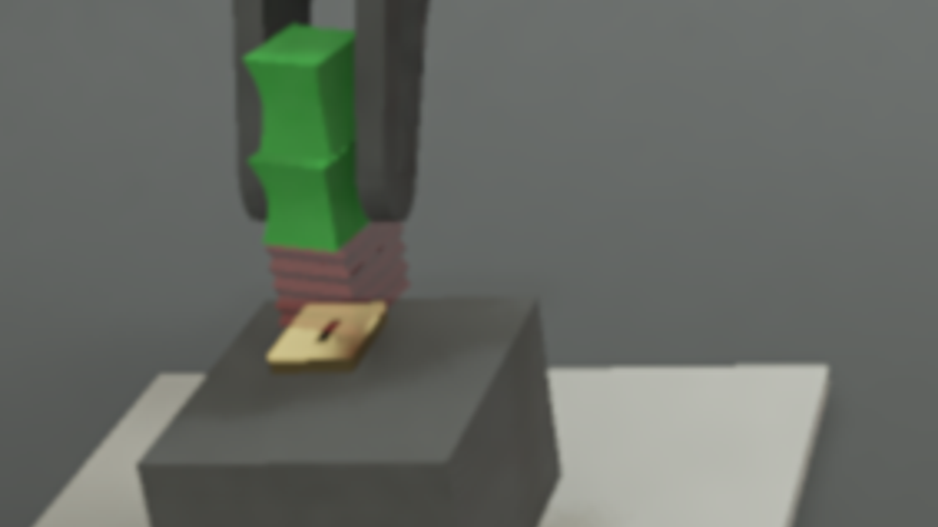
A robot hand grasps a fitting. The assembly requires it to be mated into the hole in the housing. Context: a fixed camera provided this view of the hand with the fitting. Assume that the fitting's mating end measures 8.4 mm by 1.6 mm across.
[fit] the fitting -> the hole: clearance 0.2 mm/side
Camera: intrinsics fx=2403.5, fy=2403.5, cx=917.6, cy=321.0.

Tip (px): [351, 332]
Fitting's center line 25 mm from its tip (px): [329, 199]
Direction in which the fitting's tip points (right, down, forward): [0.04, 0.88, 0.47]
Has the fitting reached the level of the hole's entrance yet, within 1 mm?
Yes
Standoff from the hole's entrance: 0.3 mm
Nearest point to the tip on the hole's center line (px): [327, 329]
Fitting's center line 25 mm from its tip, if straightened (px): [327, 196]
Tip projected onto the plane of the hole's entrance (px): [351, 334]
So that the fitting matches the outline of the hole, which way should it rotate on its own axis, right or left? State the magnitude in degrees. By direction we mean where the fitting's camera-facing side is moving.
Unclear from this view: somewhere between 3° right and 34° right. A closer look or another angle would help.
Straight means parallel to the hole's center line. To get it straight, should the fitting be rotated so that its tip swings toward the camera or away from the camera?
Toward the camera
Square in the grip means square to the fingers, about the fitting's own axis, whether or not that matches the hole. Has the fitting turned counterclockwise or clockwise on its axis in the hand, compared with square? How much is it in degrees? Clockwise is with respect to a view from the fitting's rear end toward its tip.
Can't tell exactly from this view: somewhere between 39° clockwise and 8° clockwise. I'd look again from closer, or from another side.
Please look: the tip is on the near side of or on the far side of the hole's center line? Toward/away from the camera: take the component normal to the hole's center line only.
Near side
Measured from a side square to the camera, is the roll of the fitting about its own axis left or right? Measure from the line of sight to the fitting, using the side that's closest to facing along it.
Left
